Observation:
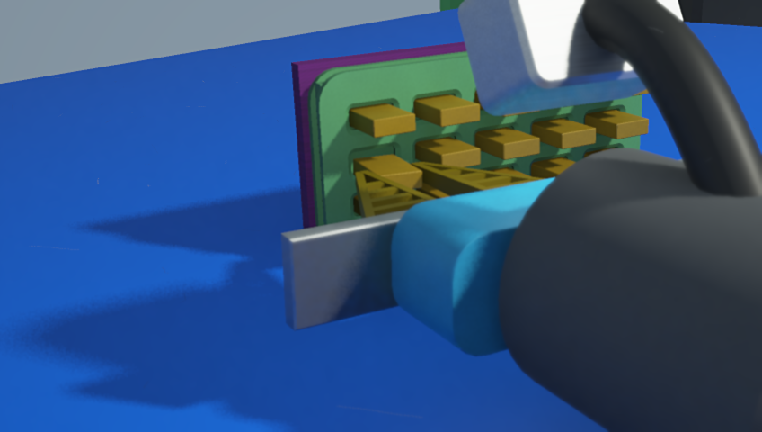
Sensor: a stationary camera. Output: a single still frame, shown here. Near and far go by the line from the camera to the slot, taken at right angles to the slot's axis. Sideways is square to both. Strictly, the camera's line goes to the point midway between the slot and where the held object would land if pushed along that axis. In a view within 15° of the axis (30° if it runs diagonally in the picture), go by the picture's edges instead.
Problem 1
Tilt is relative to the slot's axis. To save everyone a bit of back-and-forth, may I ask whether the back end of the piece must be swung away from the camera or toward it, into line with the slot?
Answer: Away
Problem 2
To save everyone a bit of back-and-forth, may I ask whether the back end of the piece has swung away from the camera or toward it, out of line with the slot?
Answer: Toward
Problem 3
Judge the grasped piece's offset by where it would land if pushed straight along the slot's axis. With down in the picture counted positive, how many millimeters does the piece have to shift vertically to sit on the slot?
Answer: -1 mm
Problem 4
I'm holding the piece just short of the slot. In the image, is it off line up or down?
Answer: down
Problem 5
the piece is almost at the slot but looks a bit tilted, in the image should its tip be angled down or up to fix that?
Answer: its tip should be angled down.
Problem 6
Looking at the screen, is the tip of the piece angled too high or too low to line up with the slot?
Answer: Too high
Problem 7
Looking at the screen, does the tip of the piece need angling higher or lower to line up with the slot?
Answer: Lower
